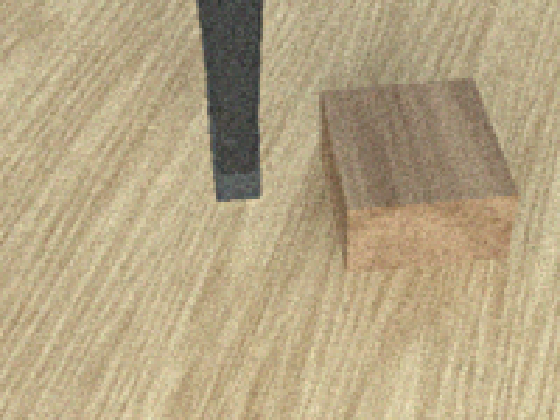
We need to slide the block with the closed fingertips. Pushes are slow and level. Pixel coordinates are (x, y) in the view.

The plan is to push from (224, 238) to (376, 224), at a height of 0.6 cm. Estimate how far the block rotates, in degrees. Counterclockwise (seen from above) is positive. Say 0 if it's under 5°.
11
